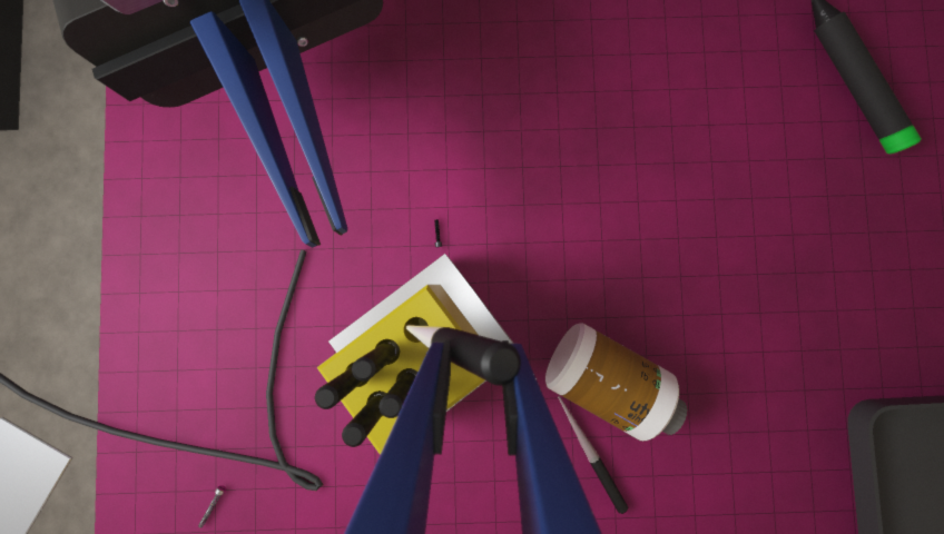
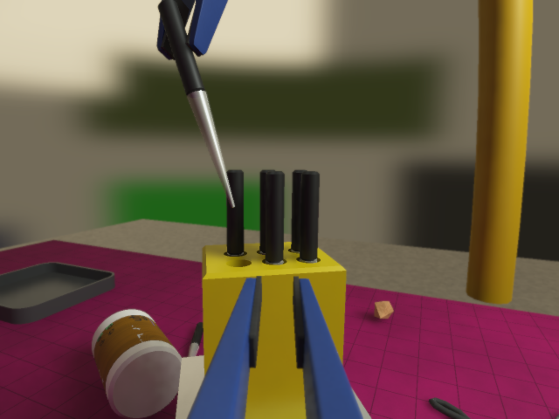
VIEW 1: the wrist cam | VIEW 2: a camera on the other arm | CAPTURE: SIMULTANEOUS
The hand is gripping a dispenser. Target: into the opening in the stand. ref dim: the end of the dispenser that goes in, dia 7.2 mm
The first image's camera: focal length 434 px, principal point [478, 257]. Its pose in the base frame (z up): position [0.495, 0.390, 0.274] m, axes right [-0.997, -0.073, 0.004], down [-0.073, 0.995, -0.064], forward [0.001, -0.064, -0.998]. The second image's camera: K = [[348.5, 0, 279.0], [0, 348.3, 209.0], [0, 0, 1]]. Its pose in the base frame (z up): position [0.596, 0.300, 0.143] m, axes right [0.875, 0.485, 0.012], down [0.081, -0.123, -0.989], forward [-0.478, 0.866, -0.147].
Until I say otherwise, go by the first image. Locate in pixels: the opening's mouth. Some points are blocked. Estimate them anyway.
[416, 329]

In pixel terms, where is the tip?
[408, 327]

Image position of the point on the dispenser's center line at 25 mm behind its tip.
[425, 334]

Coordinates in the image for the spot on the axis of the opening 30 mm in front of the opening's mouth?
[403, 339]

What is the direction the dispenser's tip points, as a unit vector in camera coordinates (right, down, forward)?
[-0.35, 0.07, 0.93]

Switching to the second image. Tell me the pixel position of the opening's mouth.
[238, 263]

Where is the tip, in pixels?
[233, 207]

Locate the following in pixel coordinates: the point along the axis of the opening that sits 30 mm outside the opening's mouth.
[238, 187]

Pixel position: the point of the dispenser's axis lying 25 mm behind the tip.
[212, 144]

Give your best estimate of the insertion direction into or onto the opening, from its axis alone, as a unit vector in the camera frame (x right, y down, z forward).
[-0.01, 0.99, 0.15]

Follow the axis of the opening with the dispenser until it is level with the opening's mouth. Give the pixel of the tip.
[233, 265]

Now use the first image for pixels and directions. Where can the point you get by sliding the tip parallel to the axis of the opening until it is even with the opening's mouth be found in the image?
[417, 322]

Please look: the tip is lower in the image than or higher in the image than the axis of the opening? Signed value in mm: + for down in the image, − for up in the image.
-3.0

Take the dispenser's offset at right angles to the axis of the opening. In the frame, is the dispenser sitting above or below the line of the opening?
Above

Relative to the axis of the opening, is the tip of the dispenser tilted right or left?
Left

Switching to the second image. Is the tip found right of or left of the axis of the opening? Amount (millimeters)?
2.0 mm left

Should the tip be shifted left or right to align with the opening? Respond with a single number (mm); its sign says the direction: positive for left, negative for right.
-2.0

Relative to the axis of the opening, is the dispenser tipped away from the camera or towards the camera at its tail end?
Away
